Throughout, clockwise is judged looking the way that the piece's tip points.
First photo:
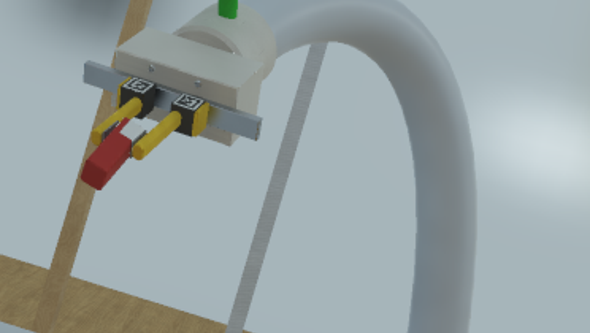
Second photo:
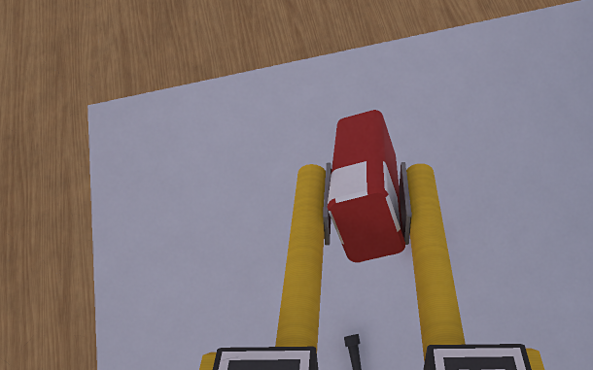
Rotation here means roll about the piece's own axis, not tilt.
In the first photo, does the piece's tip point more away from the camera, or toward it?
toward
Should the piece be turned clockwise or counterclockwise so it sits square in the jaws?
clockwise
